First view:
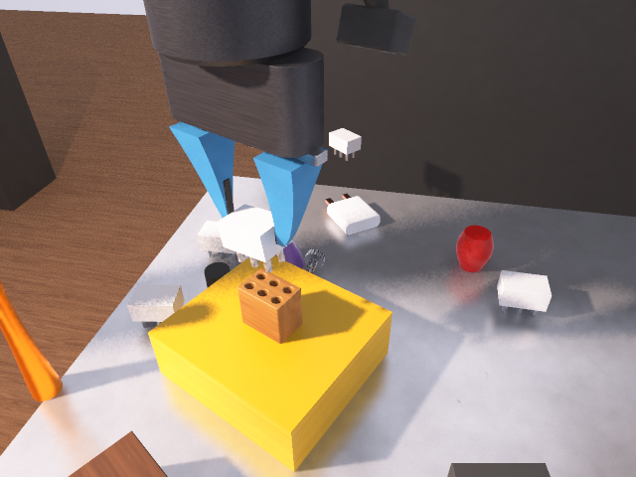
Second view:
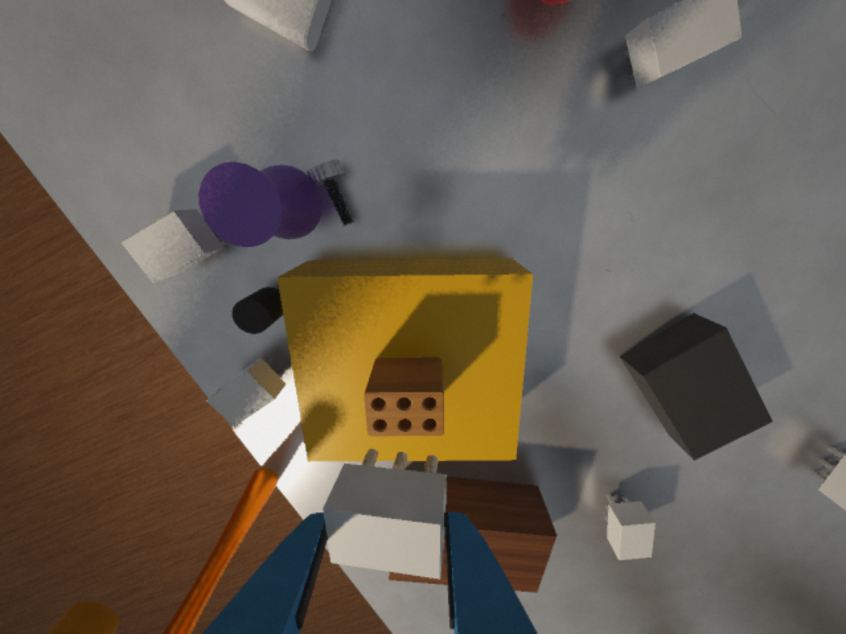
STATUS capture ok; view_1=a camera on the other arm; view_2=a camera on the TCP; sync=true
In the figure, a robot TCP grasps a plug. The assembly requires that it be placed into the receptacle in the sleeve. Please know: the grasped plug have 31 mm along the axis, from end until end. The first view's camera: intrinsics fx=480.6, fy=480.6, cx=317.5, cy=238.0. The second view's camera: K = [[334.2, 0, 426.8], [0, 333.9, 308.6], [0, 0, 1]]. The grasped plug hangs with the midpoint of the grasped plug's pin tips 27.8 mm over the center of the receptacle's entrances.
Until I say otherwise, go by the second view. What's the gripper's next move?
Swing the plug's tail end 8° right and 2° closer to the camera, pivoting on its leading end. Move the plug 1 mm left and 5 mm closer to the camera. Then push it straight in.
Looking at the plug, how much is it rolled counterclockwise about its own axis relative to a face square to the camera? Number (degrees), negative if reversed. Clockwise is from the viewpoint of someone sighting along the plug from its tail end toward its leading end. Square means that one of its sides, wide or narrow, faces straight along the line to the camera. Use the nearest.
13
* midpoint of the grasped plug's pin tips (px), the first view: (261, 260)
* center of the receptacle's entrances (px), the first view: (269, 287)
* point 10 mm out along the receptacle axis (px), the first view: (268, 276)
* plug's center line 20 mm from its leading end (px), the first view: (255, 234)
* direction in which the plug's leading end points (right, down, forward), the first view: [0.14, 0.83, 0.54]
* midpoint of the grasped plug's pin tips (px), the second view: (402, 468)
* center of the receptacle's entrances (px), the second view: (404, 414)
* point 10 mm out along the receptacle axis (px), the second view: (403, 428)
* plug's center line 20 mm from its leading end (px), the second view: (390, 513)
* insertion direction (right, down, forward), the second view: [0.00, -0.33, 0.95]
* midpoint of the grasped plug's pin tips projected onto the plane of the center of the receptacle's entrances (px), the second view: (406, 423)
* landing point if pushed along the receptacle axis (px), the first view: (265, 291)
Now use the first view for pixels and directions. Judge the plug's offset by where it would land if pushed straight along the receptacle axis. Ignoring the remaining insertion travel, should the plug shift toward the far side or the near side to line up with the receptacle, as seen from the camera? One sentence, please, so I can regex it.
It should shift toward the far side.
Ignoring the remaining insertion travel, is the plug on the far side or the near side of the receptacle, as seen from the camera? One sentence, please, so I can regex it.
It is on the near side.
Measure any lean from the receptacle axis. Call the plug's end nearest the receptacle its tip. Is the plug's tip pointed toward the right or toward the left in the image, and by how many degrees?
Toward the right, 6°
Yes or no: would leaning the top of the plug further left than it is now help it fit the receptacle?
no
